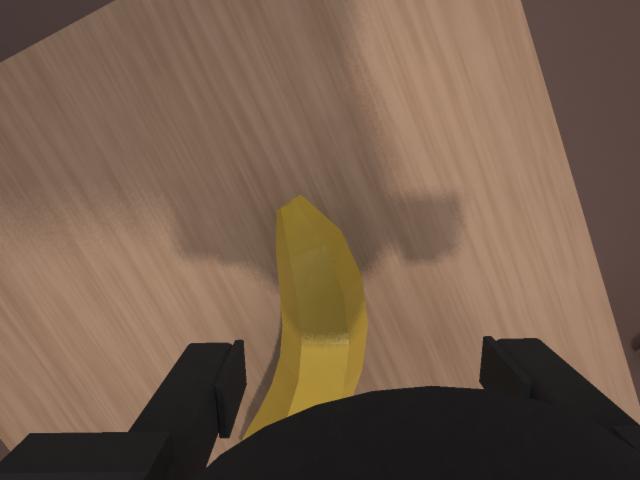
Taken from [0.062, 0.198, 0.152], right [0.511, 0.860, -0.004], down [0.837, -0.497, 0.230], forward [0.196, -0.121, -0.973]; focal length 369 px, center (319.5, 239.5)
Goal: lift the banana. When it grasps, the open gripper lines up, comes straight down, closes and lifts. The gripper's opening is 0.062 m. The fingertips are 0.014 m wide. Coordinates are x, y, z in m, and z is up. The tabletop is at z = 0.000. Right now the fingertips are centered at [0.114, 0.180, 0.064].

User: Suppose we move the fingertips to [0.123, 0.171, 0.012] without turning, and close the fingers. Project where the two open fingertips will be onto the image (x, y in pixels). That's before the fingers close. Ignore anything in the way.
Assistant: [265, 319] and [416, 316]

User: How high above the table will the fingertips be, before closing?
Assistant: 0.012 m

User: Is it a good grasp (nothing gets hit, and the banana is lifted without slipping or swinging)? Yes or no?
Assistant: Yes

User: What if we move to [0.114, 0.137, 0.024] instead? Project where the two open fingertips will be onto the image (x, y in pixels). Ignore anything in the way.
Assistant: [174, 354] and [335, 352]

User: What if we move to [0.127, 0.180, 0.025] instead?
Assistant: [286, 331] and [451, 329]

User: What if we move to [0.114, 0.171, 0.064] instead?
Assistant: [218, 376] and [450, 373]

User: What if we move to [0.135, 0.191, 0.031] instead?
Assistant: [324, 341] and [496, 339]

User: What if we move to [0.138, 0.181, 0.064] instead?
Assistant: [296, 427] and [520, 424]
